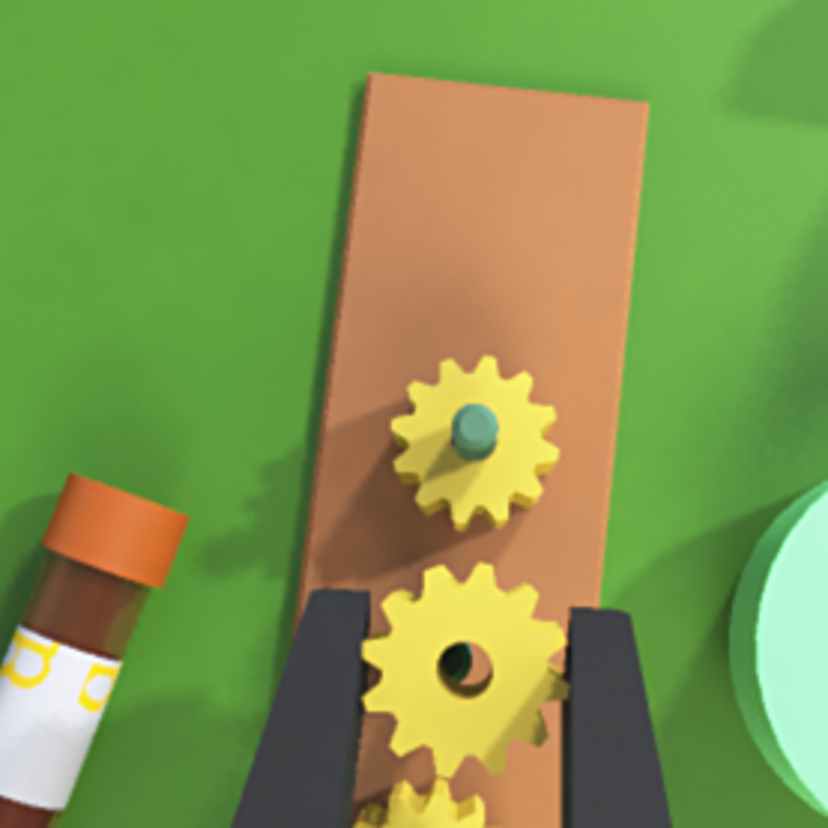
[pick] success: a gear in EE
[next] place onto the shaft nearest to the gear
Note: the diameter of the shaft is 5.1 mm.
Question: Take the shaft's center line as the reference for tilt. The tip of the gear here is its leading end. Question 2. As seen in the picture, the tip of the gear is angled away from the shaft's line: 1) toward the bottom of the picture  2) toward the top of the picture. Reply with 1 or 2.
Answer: 2
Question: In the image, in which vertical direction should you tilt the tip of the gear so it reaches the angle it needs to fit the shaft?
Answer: Down
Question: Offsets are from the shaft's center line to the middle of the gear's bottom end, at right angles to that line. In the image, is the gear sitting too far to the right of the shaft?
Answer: Yes
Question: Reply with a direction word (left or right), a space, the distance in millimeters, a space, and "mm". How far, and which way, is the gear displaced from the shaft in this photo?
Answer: right 2.1 mm
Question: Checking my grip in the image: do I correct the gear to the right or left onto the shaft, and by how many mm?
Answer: Left, 2.1 mm
